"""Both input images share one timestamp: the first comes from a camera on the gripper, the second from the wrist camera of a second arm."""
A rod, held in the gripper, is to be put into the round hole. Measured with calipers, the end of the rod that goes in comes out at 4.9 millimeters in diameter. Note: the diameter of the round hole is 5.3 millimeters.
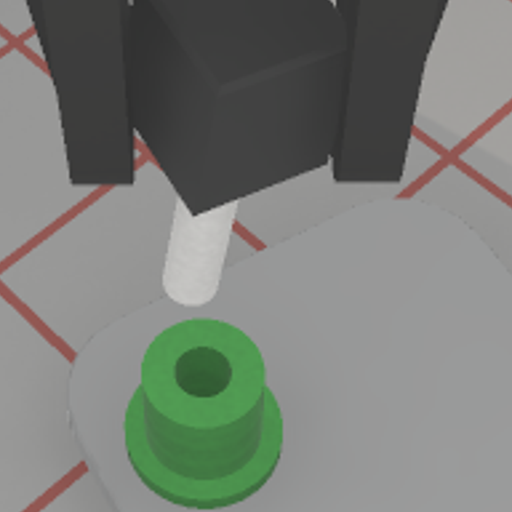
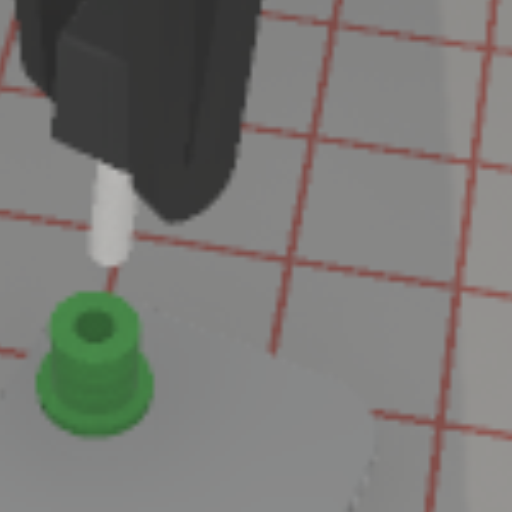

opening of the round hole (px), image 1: (202, 372)
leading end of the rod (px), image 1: (190, 282)
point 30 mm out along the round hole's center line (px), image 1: (201, 180)
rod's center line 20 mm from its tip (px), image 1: (219, 145)
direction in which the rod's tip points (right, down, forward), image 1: [-0.05, 0.62, 0.79]
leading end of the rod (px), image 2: (109, 248)
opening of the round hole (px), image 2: (94, 326)
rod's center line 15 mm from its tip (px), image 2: (119, 163)
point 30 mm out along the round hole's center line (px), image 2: (94, 141)
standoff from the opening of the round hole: 11.0 mm
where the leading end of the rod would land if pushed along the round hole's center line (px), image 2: (108, 310)
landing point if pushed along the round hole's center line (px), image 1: (191, 345)
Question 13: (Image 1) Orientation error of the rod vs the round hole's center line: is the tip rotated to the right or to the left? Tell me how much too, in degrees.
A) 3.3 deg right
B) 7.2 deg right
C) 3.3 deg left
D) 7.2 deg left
D
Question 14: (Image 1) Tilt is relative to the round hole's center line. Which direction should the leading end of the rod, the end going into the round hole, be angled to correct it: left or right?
right
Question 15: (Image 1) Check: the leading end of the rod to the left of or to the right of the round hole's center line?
left
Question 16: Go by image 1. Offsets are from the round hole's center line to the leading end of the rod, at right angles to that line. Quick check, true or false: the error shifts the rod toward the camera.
False
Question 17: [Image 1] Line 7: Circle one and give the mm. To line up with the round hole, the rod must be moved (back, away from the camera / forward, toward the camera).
Forward, toward the camera, 2.8 mm
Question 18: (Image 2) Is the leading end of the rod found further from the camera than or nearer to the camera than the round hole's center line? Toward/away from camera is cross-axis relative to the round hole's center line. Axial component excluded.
further
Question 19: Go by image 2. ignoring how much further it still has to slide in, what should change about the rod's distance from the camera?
make it closer
